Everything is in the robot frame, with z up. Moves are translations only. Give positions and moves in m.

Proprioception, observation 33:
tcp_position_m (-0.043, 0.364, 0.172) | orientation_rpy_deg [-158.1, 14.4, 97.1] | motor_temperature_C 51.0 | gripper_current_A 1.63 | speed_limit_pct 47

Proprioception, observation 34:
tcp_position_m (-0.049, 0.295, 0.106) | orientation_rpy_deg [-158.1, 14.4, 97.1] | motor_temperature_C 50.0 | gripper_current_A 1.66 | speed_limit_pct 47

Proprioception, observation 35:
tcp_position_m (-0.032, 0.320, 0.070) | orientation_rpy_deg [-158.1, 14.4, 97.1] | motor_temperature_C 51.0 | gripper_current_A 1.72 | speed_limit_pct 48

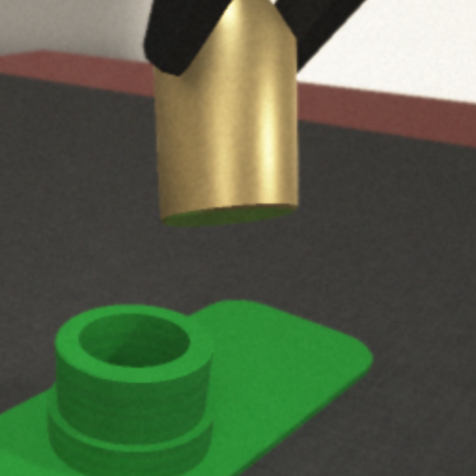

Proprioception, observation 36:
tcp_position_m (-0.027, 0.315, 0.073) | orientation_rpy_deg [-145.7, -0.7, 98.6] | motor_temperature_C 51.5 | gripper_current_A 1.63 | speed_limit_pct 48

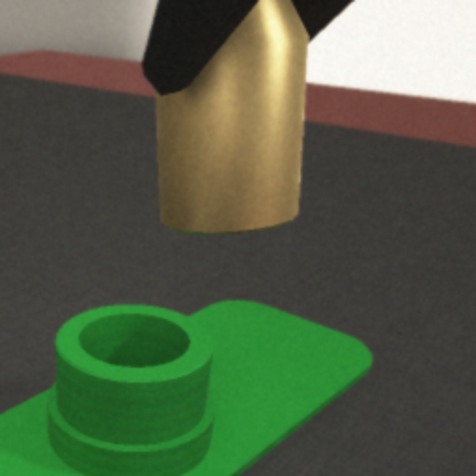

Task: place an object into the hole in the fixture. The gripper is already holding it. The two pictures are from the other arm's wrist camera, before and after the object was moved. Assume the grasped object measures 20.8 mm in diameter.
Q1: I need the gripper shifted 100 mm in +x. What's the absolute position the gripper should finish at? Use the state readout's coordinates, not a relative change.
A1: (0.073, 0.315, 0.073)

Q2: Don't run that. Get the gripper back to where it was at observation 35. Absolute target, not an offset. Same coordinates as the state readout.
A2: (-0.032, 0.320, 0.070)
